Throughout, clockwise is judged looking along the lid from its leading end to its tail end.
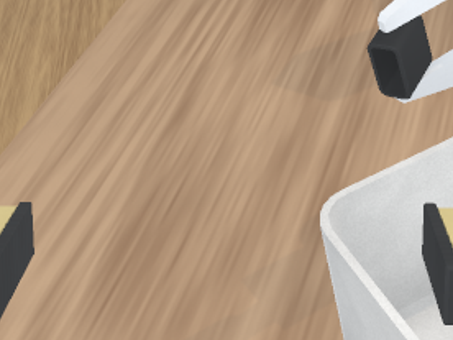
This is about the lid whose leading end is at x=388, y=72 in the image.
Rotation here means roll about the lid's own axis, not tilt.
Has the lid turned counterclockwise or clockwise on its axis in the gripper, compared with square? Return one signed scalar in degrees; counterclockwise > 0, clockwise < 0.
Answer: 1
